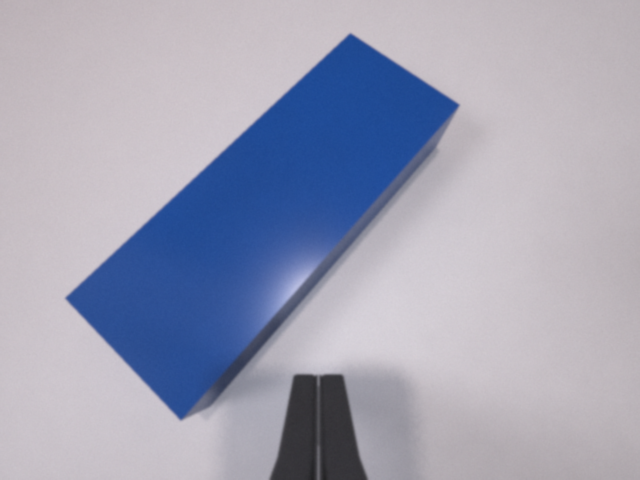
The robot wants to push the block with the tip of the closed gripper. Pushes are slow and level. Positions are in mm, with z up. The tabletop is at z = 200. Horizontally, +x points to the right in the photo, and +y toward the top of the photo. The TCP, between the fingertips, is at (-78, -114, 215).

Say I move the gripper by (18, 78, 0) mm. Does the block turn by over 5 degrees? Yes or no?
Yes
